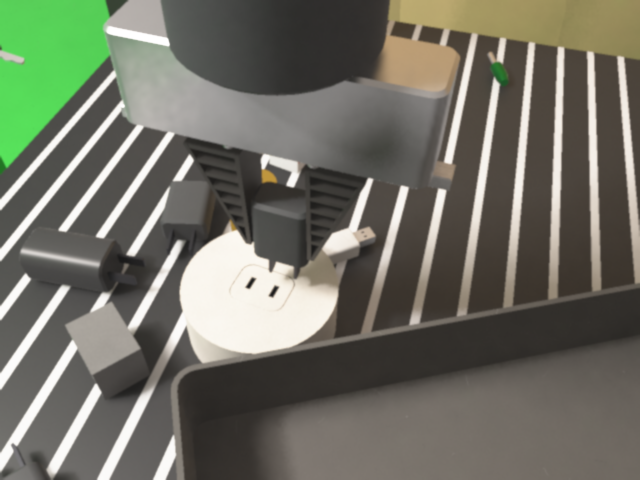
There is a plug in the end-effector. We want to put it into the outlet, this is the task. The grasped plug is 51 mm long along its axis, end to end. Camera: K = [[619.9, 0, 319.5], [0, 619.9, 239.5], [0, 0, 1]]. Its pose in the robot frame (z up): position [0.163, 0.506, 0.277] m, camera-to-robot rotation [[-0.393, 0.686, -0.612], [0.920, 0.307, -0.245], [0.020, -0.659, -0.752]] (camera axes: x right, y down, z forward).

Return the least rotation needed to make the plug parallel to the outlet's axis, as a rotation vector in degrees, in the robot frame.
[1, 1, 0]

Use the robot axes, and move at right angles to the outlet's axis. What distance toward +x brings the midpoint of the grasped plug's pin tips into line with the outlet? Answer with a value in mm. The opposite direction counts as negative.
8

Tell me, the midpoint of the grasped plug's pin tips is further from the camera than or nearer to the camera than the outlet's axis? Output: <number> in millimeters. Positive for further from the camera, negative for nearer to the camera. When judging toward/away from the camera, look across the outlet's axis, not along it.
3

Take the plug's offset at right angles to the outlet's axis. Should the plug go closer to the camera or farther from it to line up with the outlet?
Closer

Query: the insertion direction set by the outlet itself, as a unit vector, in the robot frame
[0.00, 0.00, -1.00]

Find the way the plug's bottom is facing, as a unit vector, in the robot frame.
[0.02, -0.01, -1.00]

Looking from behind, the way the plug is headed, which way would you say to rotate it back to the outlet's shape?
Clockwise.

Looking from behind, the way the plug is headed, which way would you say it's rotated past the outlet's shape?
Counterclockwise.
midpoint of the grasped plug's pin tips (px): (284, 271)
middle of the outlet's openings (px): (262, 287)
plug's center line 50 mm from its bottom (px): (284, 198)
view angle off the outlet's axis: 37.1°

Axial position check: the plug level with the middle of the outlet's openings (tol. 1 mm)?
no
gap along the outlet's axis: 7 mm
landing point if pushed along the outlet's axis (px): (285, 281)
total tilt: 1.1°
